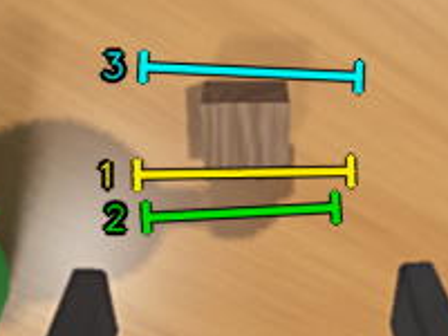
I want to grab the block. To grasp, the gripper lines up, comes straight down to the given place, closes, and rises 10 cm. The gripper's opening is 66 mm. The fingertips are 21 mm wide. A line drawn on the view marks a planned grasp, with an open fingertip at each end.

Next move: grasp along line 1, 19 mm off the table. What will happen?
The fingers miss it, and close on air.
